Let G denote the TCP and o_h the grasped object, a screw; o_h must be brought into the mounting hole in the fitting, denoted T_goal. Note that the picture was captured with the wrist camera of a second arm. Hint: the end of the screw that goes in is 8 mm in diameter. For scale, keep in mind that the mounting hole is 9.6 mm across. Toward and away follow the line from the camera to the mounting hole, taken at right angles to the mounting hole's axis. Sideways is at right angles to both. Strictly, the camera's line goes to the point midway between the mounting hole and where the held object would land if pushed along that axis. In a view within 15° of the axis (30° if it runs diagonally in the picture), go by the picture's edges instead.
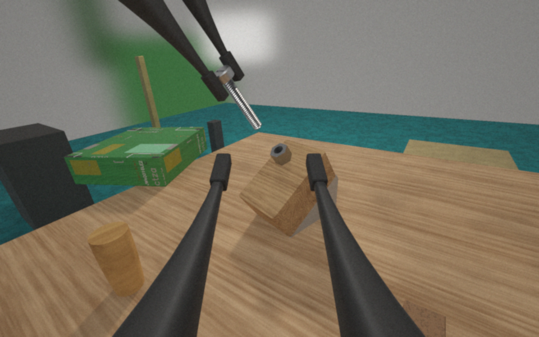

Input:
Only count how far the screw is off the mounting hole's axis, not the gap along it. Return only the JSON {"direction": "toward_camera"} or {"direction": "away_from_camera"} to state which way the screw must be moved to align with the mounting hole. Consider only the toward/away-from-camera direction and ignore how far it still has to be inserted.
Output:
{"direction": "away_from_camera"}
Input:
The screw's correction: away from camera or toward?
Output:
Away from the camera.
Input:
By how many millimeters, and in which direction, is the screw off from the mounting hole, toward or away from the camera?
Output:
3.3 mm toward the camera
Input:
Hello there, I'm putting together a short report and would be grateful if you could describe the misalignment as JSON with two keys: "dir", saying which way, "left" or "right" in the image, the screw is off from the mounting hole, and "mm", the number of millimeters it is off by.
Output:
{"dir": "left", "mm": 3.8}
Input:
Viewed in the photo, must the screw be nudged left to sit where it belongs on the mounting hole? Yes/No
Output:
No
